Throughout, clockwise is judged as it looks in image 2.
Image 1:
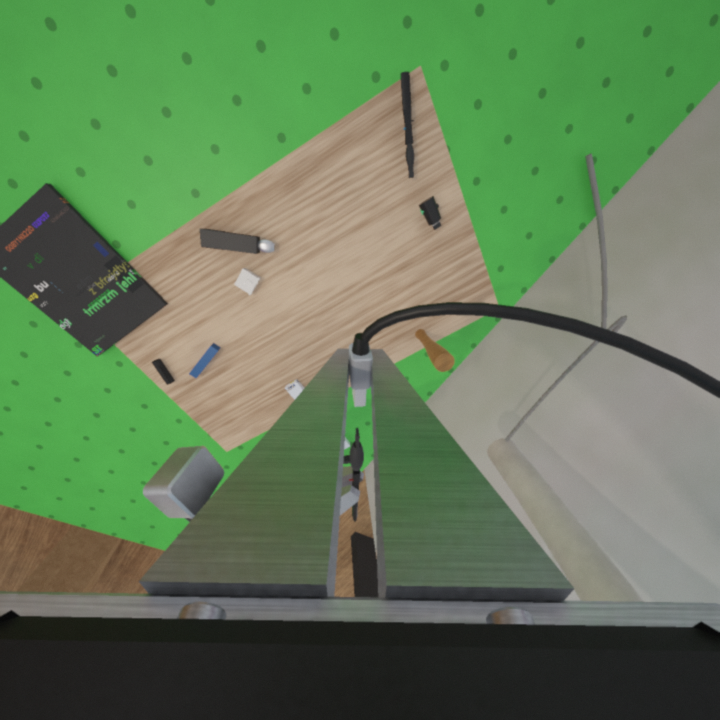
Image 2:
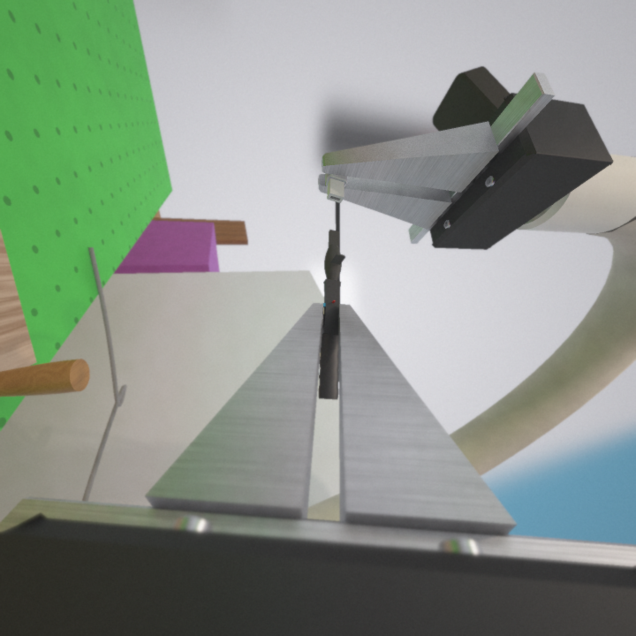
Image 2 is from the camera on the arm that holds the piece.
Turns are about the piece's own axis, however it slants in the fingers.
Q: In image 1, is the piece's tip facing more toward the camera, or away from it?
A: toward

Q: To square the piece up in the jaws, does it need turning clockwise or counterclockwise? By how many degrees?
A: counterclockwise, 19 degrees
